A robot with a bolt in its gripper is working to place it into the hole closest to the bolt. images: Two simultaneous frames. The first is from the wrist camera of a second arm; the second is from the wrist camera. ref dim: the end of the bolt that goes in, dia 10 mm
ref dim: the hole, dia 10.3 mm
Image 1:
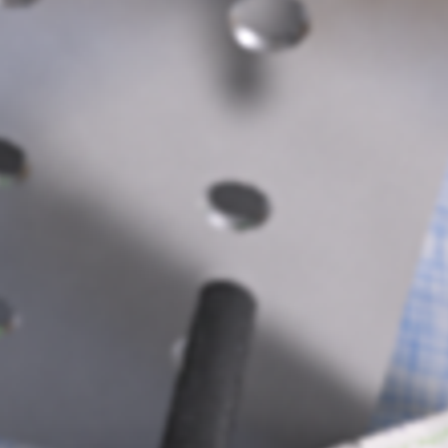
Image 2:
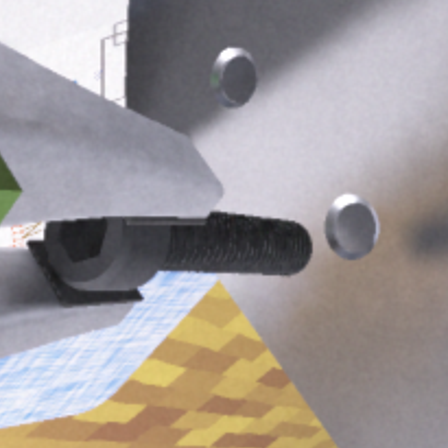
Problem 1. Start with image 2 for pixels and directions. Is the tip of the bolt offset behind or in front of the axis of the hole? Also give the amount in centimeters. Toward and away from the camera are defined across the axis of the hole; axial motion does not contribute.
0.3 cm in front
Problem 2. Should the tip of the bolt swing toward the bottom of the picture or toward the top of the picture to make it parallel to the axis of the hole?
up
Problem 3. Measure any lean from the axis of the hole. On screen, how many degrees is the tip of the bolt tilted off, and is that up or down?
5°, down
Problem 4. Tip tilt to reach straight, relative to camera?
5° toward the camera.
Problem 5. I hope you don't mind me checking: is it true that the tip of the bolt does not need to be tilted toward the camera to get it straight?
No
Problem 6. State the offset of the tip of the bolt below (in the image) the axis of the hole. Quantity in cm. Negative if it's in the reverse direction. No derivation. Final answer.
0.3
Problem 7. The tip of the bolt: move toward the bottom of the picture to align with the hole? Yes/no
no
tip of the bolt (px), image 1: (228, 297)
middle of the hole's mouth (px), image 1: (234, 206)
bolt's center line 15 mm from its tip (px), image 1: (211, 369)
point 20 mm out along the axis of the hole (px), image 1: (227, 292)
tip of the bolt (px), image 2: (289, 248)
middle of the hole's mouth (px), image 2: (351, 227)
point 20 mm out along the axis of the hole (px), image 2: (292, 229)
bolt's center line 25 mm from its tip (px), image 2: (204, 241)
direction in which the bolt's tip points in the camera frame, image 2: [0.45, 0.06, 0.89]
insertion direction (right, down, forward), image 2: [0.52, -0.02, 0.86]
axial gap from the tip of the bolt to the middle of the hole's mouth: 2.5 cm
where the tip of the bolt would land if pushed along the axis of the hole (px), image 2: (364, 243)
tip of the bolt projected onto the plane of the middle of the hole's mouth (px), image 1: (237, 188)
